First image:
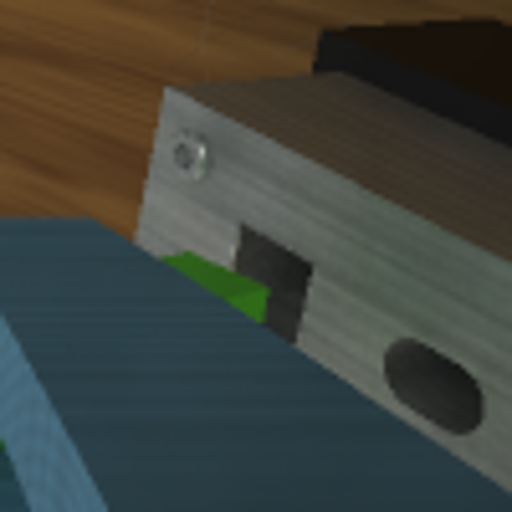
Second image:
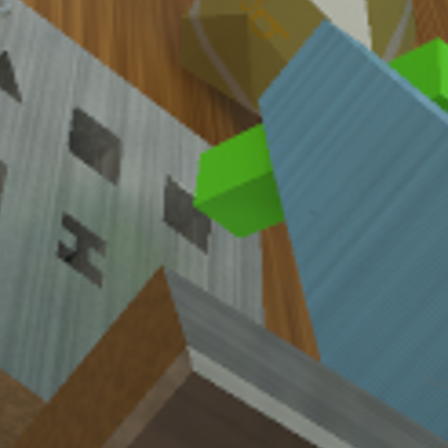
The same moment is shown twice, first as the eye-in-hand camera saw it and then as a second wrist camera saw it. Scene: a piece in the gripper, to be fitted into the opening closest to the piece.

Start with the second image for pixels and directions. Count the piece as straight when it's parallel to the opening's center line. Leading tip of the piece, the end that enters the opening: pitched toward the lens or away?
Away
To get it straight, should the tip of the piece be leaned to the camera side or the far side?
Lean it 7.6° to the camera side.
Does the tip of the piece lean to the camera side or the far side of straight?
It leans to the far side, by 7.6°.
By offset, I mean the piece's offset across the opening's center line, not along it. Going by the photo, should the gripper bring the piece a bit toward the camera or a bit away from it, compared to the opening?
A bit away from the camera, 2.0 mm.
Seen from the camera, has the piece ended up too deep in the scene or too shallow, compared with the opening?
Too shallow
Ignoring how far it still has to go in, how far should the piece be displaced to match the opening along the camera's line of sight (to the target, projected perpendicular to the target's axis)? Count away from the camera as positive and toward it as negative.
+2.0 mm
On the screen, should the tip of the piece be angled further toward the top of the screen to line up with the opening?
No
